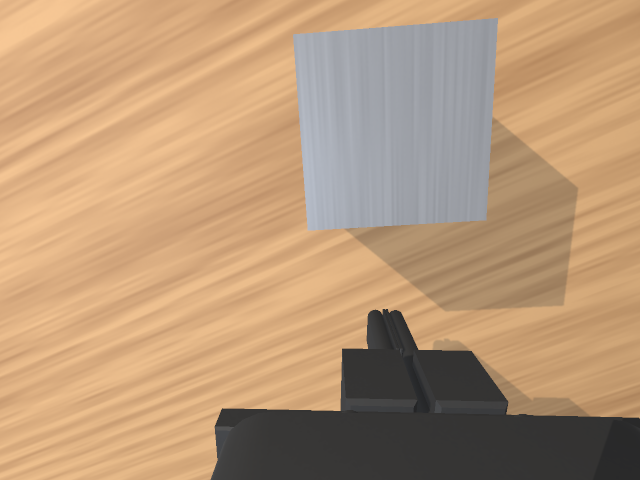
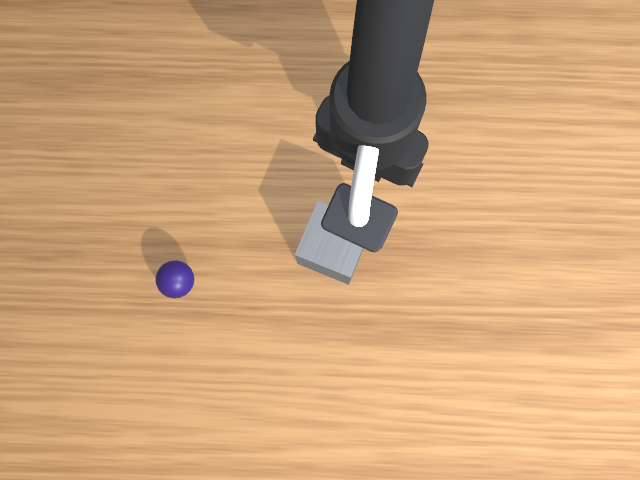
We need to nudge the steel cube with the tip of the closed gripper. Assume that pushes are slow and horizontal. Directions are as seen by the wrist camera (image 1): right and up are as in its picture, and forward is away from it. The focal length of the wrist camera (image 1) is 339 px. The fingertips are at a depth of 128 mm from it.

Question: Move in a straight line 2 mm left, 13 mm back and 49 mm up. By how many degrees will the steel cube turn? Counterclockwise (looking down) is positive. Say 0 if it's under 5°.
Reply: 0

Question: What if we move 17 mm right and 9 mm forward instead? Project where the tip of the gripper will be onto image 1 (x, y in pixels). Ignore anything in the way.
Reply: [420, 321]

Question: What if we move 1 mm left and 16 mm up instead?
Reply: [380, 286]

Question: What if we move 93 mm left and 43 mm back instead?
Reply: [42, 372]

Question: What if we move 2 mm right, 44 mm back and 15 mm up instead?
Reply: [425, 313]

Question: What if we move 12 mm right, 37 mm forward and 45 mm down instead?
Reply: [393, 400]

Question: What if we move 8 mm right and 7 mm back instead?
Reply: [411, 332]
